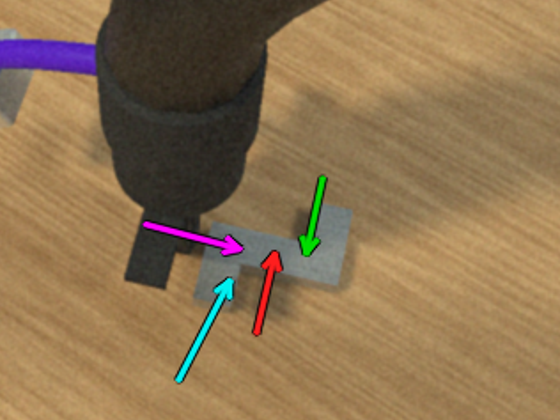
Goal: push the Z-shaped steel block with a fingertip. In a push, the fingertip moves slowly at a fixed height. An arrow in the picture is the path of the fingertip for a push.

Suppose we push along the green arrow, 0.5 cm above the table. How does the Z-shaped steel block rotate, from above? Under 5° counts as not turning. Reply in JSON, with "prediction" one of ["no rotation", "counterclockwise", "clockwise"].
{"prediction": "clockwise"}

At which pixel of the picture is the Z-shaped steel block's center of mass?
(273, 257)

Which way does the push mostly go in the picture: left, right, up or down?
down

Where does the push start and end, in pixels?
From (322, 178) to (306, 252)
